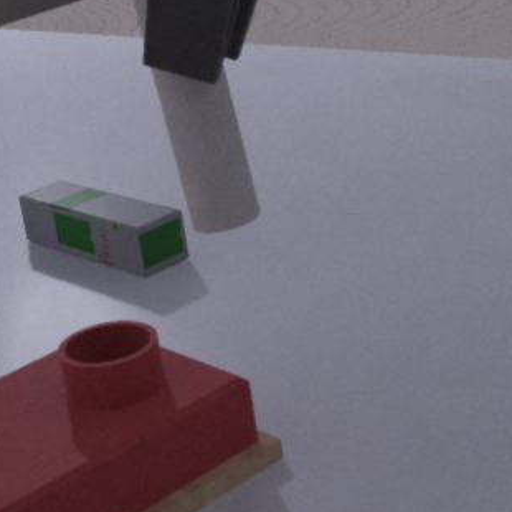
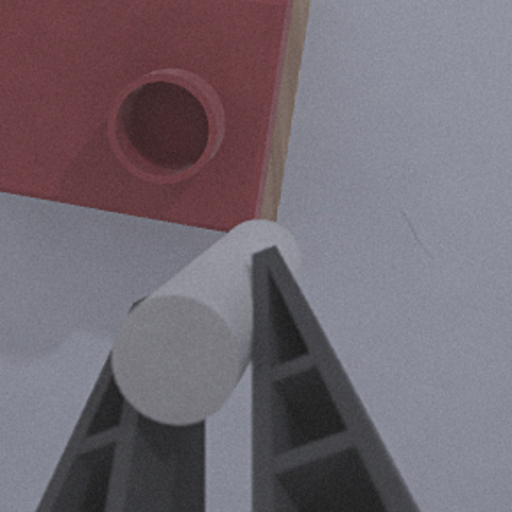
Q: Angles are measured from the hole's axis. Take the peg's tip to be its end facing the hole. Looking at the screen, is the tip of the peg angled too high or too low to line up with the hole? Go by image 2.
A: Too low
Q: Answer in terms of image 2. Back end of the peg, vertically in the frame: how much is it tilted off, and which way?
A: 6°, up
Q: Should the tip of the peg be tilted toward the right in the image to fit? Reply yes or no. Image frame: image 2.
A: no
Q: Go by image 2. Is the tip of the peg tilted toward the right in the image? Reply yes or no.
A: yes
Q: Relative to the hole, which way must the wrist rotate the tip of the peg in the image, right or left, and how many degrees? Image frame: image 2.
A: Left, 2 degrees
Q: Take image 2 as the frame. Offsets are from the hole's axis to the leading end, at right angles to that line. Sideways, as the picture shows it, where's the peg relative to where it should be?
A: Too far right
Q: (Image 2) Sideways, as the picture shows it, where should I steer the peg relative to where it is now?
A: Further left
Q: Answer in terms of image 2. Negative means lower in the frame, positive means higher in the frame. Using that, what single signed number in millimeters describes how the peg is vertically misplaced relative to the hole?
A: -18.1 mm
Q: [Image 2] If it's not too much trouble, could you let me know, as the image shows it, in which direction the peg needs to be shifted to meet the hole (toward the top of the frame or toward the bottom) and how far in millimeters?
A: Toward the top of the frame, 18.1 mm
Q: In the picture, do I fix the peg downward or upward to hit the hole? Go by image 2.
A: Fix it upward in the picture.
